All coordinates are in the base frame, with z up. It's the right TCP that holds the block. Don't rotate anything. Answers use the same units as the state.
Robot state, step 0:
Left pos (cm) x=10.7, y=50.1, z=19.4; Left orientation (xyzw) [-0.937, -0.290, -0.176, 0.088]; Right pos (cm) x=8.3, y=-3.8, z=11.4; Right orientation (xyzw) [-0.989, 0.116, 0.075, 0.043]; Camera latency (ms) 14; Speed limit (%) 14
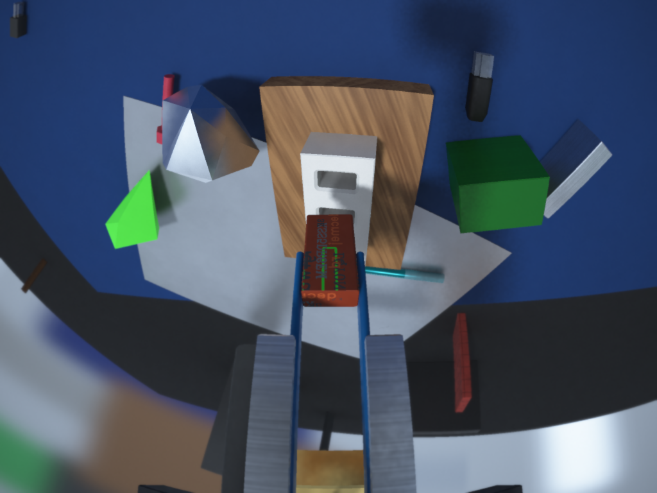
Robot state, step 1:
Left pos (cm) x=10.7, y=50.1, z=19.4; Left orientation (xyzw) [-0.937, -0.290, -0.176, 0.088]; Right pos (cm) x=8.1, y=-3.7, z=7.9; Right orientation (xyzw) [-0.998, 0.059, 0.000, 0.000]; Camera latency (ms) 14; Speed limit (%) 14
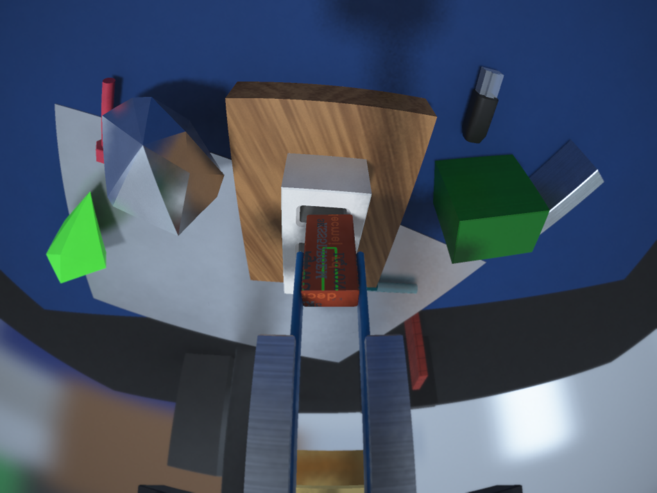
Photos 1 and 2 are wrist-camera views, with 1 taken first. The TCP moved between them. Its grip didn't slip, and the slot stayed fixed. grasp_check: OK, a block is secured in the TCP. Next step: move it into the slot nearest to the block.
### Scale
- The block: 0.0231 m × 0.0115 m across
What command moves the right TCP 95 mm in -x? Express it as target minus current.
x=-9.5, y=0.0, z=0.0

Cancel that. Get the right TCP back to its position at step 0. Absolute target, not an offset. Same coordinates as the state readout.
x=8.3, y=-3.8, z=11.4

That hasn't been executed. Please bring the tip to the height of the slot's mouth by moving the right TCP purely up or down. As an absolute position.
x=8.1, y=-3.7, z=7.7
